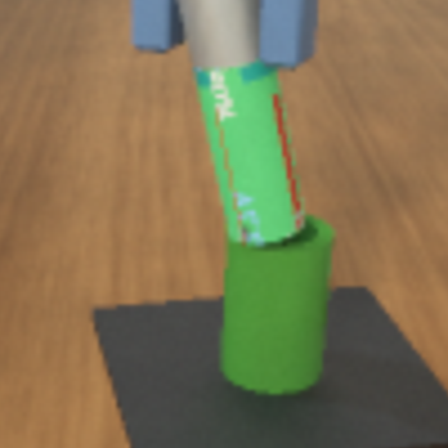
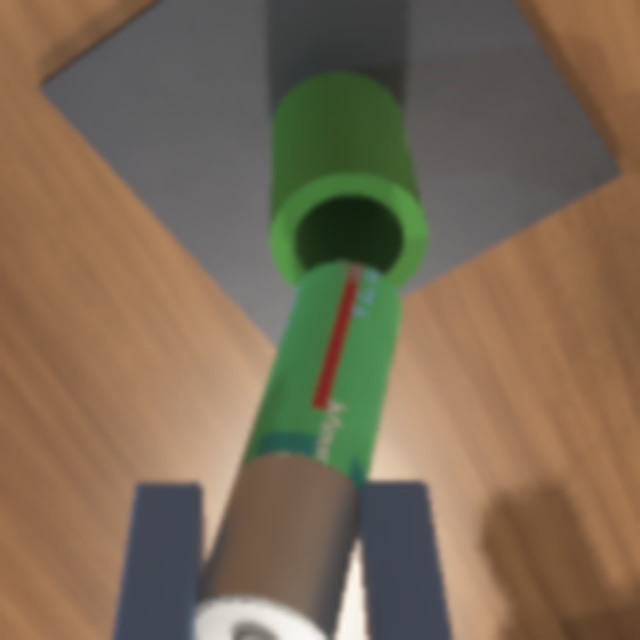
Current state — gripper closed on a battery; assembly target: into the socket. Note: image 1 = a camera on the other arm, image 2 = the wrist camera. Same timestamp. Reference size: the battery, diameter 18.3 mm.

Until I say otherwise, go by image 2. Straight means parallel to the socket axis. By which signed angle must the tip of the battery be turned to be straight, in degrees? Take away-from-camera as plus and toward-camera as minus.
+2°
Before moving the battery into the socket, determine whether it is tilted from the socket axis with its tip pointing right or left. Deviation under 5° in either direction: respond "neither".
Right
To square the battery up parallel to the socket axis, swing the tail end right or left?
Right
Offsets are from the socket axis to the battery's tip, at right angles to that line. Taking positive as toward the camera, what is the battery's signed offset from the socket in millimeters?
-9.9 mm
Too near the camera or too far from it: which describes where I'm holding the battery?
Too far from it.
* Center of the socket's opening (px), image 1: [280, 229]
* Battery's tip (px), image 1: [267, 228]
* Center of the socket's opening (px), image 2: [349, 241]
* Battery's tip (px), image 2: [349, 304]
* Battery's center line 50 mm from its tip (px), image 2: [285, 544]
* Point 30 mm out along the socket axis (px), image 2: [361, 356]
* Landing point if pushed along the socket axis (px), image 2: [347, 289]
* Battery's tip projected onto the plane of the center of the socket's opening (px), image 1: [266, 244]
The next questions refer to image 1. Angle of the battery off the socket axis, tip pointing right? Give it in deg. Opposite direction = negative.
13
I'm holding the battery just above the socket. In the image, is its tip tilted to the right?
Yes
